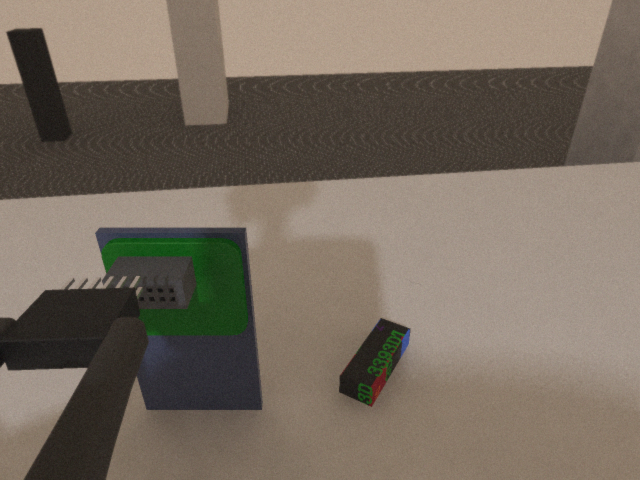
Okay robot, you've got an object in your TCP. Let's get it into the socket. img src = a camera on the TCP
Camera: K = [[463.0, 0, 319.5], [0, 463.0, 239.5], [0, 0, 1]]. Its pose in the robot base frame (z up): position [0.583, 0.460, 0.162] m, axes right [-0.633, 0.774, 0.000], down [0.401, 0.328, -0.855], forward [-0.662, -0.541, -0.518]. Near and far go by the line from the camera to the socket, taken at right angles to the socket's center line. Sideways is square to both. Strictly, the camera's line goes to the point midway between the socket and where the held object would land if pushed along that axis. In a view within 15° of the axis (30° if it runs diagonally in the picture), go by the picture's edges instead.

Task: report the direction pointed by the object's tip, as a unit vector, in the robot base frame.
[-0.74, -0.67, -0.12]

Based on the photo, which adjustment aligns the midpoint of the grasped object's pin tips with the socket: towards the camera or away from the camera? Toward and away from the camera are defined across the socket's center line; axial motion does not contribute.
Away

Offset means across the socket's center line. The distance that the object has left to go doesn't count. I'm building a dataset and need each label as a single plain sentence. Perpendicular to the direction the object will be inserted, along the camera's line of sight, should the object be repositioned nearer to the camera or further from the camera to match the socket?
It should be repositioned further from the camera.

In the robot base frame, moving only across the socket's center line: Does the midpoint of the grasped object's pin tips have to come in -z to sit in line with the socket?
Yes

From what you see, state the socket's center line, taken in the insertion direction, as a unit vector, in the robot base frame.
[-0.77, -0.63, 0.00]

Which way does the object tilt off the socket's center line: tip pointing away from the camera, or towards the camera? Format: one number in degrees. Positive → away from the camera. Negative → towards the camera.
7

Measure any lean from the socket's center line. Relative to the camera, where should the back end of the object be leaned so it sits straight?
Away from the camera

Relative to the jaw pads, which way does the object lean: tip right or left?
Left

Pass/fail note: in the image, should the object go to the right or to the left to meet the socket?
To the right
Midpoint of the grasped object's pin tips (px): [106, 284]
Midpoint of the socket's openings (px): [145, 295]
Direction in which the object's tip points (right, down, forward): [-0.05, -0.41, 0.91]
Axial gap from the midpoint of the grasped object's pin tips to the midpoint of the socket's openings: 20.1 mm
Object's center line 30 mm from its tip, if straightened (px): [52, 367]
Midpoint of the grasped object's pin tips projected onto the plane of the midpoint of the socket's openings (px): [132, 245]
